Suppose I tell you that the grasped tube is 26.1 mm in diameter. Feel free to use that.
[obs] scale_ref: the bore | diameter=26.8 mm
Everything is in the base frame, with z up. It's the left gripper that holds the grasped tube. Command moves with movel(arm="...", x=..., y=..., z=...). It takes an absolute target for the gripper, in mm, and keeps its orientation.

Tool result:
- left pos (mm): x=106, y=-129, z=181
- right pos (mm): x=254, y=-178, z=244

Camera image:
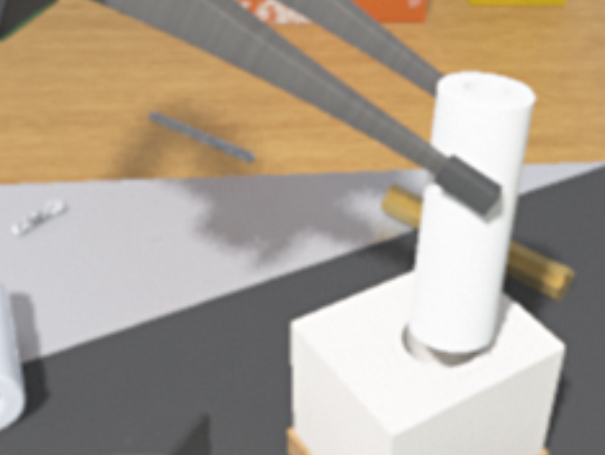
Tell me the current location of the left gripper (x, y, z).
x=106, y=-129, z=181
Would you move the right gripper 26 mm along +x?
movel(arm="right", x=280, y=-178, z=244)
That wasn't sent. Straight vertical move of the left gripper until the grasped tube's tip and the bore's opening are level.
movel(arm="left", x=106, y=-129, z=171)
